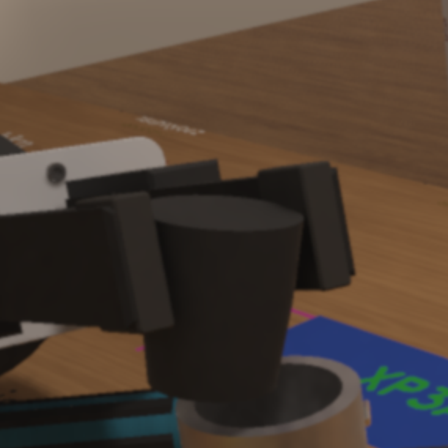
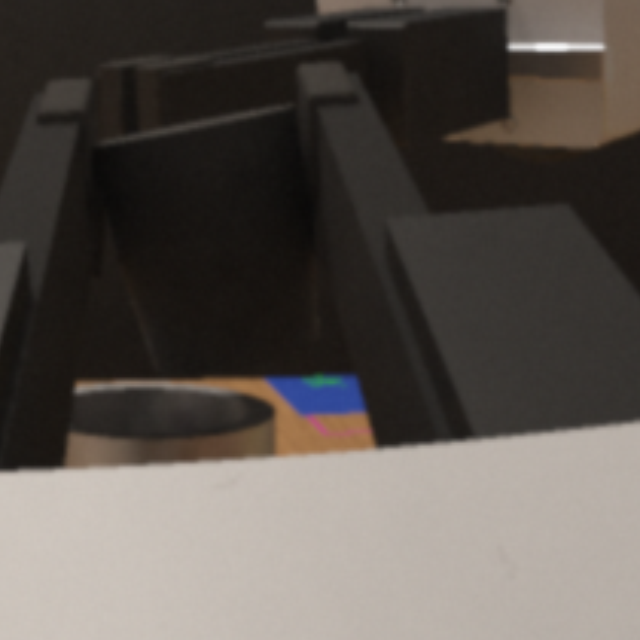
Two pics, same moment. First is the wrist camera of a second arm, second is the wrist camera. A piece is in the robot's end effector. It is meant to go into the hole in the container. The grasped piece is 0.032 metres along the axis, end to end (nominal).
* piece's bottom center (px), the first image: (212,381)
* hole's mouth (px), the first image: (269,394)
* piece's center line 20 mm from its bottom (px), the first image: (218,276)
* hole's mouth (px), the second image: (148,408)
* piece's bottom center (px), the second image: (236,351)
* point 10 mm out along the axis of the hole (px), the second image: (149,337)
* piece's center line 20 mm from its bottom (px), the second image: (208,210)
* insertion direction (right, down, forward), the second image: [-0.01, 1.00, -0.01]
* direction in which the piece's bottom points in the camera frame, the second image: [0.19, 0.98, -0.01]
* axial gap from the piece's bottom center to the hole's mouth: 8 mm
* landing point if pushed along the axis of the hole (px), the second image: (236,405)
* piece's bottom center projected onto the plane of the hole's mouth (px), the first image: (218,419)
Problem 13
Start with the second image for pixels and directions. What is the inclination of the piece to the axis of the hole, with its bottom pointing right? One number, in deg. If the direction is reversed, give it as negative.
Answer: 12
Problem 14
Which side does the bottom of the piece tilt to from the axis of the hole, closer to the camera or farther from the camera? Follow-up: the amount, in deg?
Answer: 0 degrees
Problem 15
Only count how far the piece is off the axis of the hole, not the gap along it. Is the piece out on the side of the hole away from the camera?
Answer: Yes
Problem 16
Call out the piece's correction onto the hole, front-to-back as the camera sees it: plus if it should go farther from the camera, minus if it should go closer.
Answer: -2 mm
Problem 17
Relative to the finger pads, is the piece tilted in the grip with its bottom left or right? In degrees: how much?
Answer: 7 degrees right
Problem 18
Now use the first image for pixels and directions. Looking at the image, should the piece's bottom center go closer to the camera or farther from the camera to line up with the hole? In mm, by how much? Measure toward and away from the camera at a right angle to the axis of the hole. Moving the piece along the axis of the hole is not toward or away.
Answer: 7 mm farther
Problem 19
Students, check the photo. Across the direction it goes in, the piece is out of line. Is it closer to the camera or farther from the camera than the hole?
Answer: Closer
